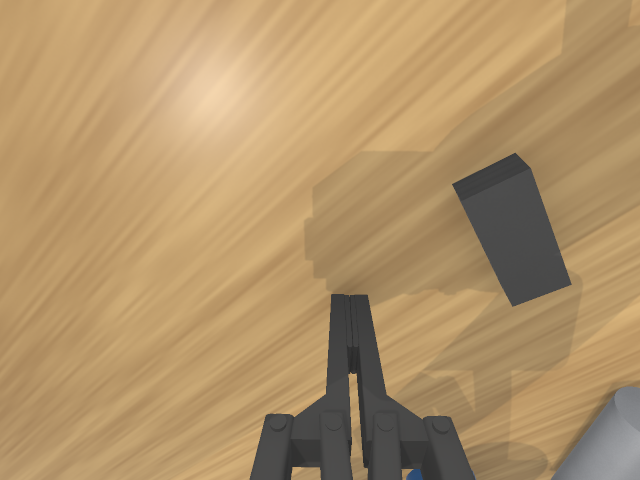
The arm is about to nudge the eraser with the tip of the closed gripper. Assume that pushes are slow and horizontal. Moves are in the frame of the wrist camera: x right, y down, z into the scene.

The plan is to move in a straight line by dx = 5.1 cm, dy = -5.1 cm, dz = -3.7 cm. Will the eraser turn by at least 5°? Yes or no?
Yes
